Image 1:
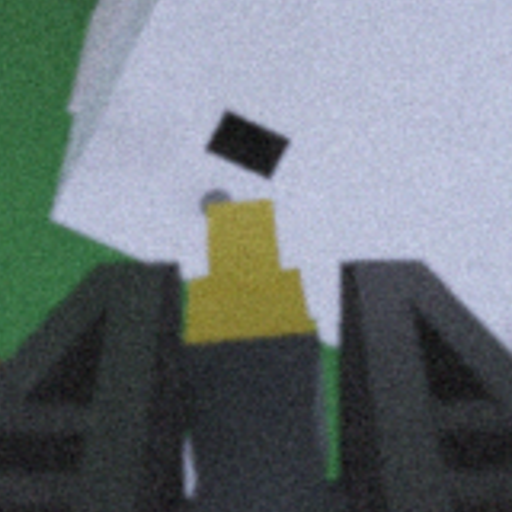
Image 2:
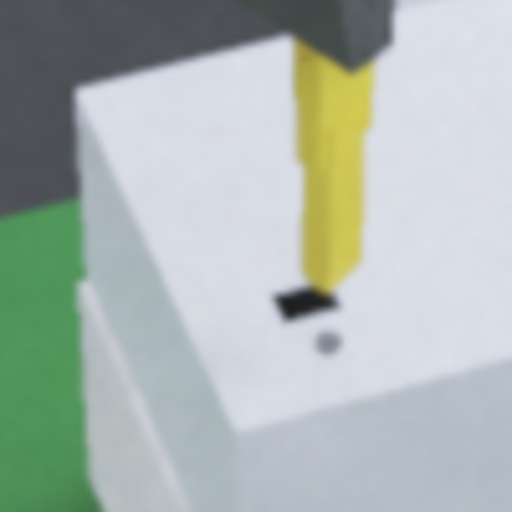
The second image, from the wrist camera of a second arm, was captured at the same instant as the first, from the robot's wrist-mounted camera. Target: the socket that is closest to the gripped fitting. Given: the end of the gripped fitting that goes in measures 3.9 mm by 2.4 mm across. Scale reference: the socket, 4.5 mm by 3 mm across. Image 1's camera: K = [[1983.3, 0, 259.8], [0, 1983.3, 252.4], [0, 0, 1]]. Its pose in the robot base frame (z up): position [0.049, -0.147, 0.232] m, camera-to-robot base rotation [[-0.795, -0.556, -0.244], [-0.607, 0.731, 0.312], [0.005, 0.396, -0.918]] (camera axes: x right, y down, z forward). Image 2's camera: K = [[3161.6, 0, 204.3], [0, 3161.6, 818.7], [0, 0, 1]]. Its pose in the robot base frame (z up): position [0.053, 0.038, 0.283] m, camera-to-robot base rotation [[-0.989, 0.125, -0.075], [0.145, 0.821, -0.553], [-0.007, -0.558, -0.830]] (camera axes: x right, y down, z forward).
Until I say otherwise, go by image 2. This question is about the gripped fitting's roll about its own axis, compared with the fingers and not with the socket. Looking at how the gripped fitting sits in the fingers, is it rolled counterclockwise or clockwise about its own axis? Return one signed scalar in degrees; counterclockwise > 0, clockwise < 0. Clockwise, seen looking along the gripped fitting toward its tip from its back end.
5

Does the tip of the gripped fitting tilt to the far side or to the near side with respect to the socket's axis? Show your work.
If it were straight, the gripped fitting would be seen about 44° from end-on
It's seen about 47° from end-on
Its back end leans 47 - 44 = 3° to the far side, so its tip points to the near side
So: Near side

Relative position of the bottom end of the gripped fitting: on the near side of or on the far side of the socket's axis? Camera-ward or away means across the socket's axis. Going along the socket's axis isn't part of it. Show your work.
Image 2: tip at (332, 275), socket at (306, 301)
Image 1: tip at (240, 216), socket at (247, 145)
Let g be the gap along the axis, d the offset away from image 2's camera, and s the offset to the right in image 2
s ≈ 1.7 mm
In image 2 it looks 1.8 mm out along the axis: 0.68 g + 0.73 d = 1.8
In image 1 it looks 4.2 mm out along the axis: 0.35 g - 0.63 d + 0.7 s = 4.2
Solving: g = 4.9 mm, d = -2.1 mm
So: Near side

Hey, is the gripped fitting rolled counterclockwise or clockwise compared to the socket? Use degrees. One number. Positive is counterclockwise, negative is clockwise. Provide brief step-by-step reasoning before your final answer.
Across its tip, its midline runs from (321, 270) to (343, 281)
Matched to the socket, that would run from (327, 266) to (337, 285)
So it's rolled about 31° counterclockwise
So: 31
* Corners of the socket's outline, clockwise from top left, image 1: (225, 108), (292, 139), (269, 181), (203, 150)
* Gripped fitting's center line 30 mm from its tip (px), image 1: (257, 441)
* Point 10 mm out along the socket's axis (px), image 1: (247, 207)
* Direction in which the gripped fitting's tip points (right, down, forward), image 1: [-0.03, -0.35, 0.94]
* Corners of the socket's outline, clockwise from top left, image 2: (269, 294), (328, 279), (343, 308), (284, 324)
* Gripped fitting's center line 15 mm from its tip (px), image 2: (334, 105)
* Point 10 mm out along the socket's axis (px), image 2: (309, 199)
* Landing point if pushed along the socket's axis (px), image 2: (330, 324)
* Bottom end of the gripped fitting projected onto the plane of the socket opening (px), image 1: (241, 186)
